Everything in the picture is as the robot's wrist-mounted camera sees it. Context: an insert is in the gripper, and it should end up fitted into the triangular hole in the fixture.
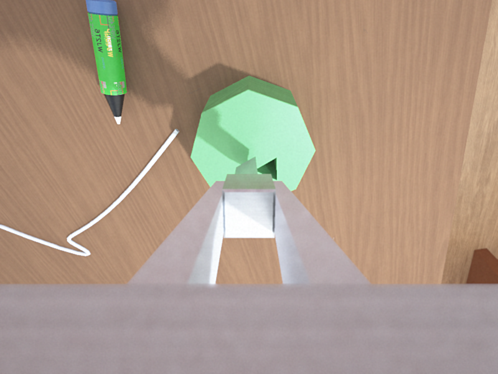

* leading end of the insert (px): (248, 167)
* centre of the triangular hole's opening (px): (269, 169)
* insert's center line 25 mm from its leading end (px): (248, 176)
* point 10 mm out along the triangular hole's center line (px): (269, 176)
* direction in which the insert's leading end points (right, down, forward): [0.00, -0.28, 0.96]
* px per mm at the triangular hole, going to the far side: 1.2
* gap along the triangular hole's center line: 10.5 mm
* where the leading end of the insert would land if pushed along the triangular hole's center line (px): (249, 160)
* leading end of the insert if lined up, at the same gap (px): (269, 176)
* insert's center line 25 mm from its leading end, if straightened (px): (248, 186)

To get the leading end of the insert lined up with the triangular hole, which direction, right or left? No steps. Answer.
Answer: right

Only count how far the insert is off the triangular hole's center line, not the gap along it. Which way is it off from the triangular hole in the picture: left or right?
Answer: Left

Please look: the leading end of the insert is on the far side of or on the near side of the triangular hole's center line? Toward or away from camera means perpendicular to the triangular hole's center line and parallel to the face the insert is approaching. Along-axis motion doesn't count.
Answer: near side

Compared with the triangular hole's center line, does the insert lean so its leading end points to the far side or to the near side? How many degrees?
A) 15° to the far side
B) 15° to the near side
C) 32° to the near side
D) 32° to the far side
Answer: A

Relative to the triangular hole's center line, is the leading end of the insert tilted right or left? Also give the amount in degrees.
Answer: 2° left

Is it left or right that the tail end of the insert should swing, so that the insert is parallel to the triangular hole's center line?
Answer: left
